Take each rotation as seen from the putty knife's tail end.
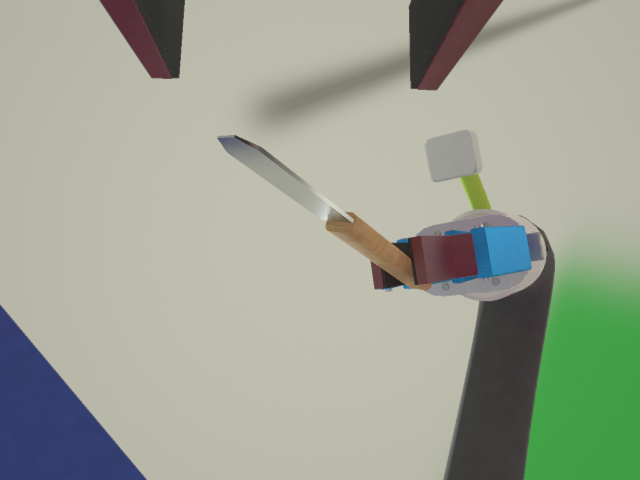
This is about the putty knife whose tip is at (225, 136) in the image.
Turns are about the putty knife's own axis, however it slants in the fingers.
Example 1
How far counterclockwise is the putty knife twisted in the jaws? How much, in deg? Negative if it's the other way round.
+16
